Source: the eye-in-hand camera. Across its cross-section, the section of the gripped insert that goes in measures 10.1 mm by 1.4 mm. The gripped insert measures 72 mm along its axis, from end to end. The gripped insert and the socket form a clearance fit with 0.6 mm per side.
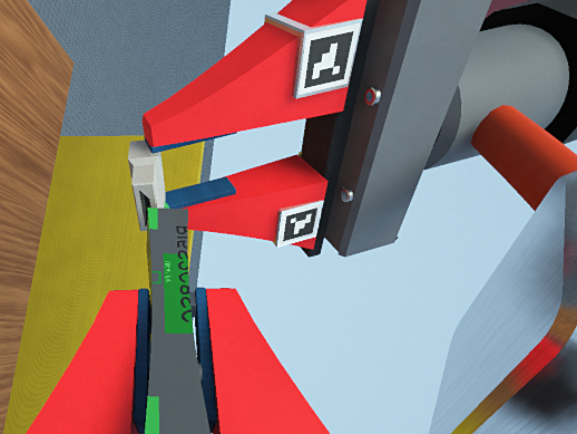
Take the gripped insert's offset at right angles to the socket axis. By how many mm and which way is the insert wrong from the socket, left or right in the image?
6 mm right
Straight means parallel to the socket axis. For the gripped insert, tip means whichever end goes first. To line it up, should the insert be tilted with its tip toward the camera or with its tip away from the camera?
Tilt it 3° with its tip toward the camera.
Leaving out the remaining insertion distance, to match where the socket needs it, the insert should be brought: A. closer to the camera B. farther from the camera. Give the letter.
A
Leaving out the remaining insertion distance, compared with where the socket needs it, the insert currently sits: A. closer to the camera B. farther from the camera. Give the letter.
B
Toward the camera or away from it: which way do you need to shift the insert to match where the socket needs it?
Toward
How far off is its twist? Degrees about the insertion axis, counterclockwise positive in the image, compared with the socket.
-8
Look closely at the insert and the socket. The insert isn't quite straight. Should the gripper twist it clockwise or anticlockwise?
anticlockwise
